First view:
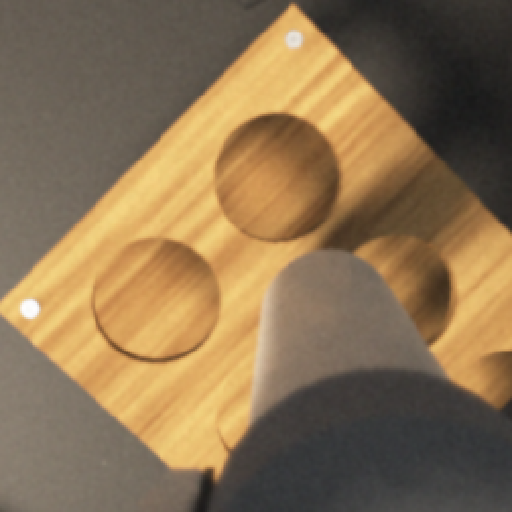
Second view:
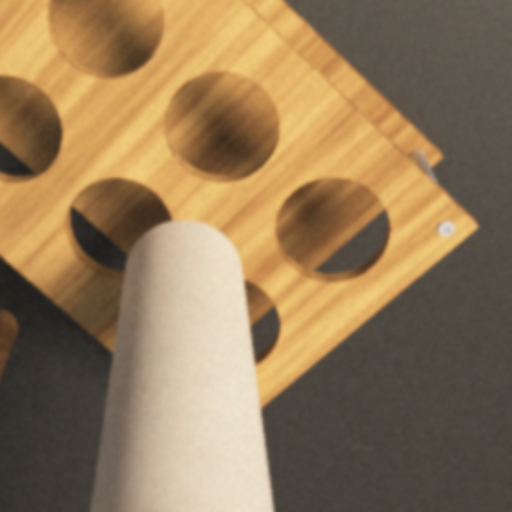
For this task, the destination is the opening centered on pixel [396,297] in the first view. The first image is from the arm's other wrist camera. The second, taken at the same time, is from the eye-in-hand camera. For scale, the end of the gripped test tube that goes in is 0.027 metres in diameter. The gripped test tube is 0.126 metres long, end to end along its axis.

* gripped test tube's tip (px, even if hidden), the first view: (328, 315)
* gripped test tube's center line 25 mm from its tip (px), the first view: (334, 341)
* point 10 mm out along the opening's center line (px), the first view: (406, 305)
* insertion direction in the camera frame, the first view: [-0.10, -0.17, 0.98]
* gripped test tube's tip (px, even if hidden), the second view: (183, 272)
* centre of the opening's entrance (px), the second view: (119, 229)
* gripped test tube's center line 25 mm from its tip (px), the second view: (183, 323)
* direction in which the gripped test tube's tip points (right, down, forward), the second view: [0.04, -0.34, 0.94]
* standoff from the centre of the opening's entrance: 24 mm
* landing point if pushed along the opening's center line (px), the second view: (193, 233)
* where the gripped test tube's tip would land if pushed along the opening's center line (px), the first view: (312, 294)
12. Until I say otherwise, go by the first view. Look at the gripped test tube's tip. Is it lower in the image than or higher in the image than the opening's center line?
higher
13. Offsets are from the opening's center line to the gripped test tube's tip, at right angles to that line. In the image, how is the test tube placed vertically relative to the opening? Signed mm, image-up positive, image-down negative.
+1 mm
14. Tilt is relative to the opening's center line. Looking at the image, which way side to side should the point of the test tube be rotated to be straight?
Left
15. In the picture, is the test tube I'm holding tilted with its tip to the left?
No
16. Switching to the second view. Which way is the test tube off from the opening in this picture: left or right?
right
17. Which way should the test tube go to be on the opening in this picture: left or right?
left
